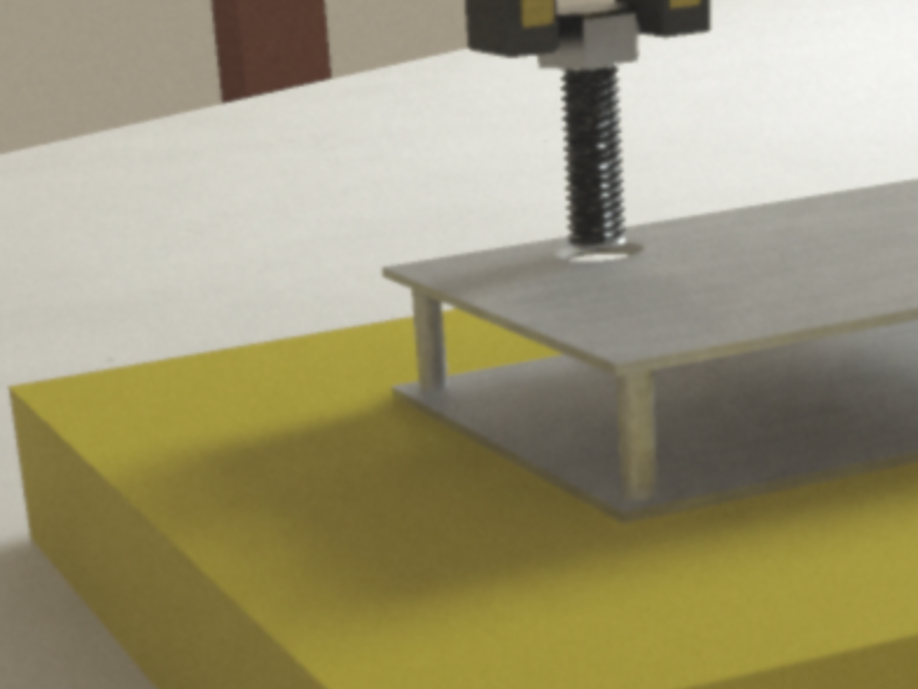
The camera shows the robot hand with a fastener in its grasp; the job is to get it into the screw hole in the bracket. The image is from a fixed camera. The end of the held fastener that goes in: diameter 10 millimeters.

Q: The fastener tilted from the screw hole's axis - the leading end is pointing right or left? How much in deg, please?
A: 0°

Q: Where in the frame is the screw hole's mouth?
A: (599, 251)

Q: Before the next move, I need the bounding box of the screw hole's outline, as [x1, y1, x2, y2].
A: [564, 244, 634, 258]

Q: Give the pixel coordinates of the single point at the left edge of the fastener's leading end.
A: (567, 246)

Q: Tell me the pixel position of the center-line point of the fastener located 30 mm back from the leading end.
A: (589, 57)

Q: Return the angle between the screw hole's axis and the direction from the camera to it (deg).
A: 79°

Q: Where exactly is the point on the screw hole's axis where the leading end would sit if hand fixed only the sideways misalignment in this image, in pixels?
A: (599, 243)

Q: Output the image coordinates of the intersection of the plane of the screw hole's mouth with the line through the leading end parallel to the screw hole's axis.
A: (597, 251)
